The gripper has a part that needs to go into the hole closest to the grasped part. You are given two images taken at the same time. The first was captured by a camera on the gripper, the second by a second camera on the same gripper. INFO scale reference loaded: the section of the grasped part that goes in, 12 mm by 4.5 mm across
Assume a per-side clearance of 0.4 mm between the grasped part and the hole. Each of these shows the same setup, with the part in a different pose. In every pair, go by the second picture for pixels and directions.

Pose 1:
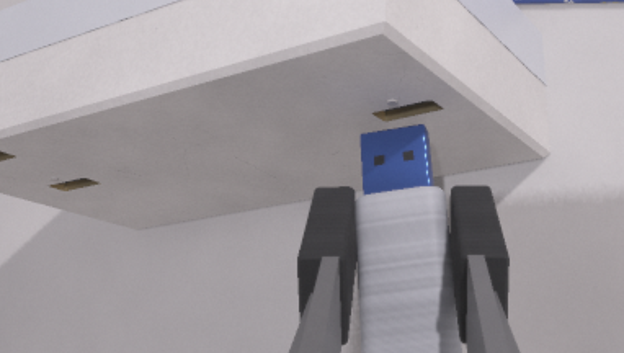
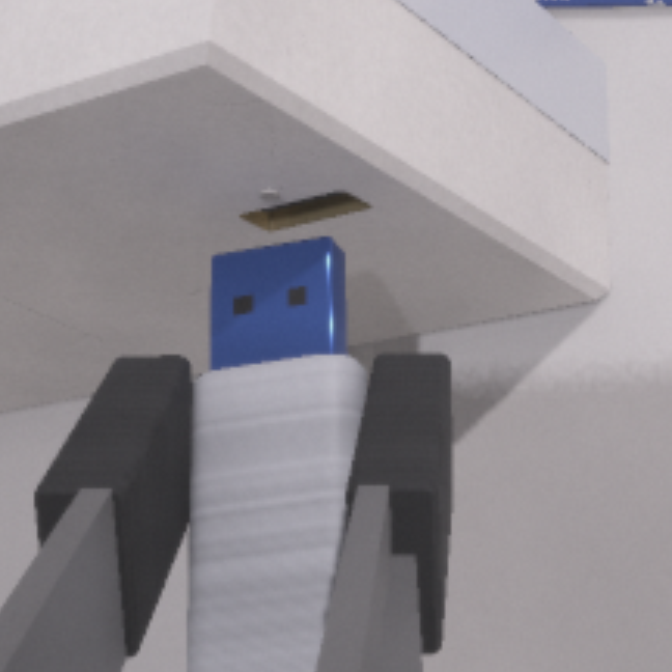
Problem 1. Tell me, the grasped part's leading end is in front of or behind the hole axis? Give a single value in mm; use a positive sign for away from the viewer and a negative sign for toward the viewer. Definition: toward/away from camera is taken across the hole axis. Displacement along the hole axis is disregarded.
0.8
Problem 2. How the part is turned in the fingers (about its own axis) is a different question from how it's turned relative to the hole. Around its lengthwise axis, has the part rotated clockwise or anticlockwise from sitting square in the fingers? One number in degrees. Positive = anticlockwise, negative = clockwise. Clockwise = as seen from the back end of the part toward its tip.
13
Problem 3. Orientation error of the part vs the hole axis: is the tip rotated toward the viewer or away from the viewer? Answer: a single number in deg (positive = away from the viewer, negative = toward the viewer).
3
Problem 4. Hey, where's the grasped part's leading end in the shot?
(278, 252)
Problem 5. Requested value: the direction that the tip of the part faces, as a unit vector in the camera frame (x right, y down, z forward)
[-0.08, -0.89, 0.46]

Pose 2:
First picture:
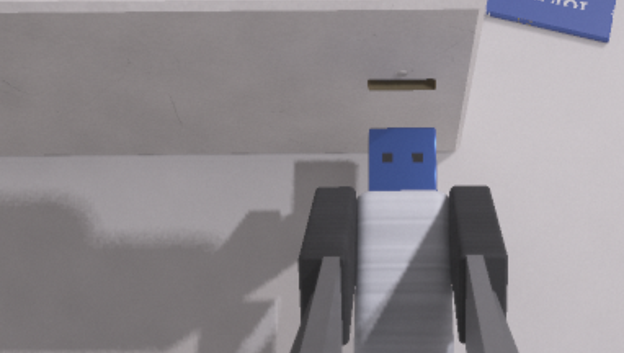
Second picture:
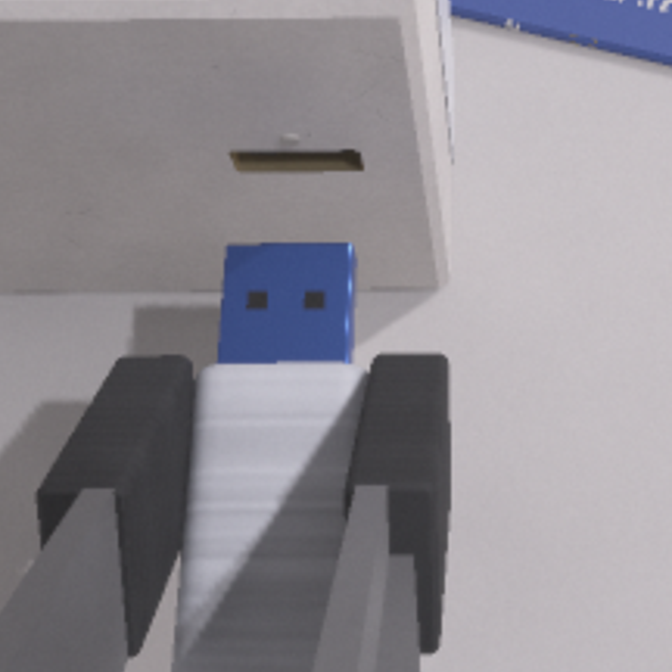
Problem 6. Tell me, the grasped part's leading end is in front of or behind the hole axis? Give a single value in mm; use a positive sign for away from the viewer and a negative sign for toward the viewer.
0.0
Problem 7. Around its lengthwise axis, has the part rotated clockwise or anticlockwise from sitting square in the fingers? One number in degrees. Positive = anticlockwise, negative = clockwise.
0
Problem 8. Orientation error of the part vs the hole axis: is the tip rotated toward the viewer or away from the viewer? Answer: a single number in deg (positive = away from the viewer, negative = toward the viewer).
0
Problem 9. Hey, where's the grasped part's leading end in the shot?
(292, 250)
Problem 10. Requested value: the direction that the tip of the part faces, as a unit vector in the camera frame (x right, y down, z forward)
[-0.01, -0.91, 0.42]

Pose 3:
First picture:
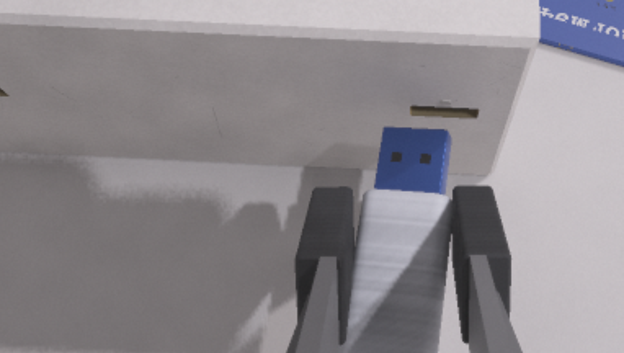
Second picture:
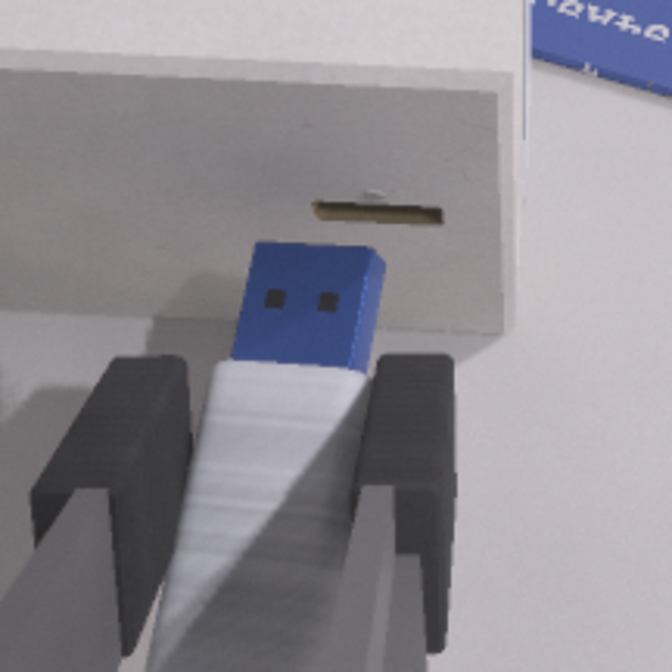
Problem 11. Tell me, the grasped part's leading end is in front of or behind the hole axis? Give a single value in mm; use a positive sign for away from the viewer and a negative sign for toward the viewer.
-2.0
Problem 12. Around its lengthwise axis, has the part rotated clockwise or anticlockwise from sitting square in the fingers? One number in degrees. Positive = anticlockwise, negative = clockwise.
13
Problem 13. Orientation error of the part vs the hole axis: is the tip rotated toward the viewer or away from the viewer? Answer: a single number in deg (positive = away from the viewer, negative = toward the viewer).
-1
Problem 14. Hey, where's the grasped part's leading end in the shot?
(321, 251)
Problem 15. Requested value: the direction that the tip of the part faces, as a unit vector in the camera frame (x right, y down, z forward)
[0.13, -0.91, 0.40]
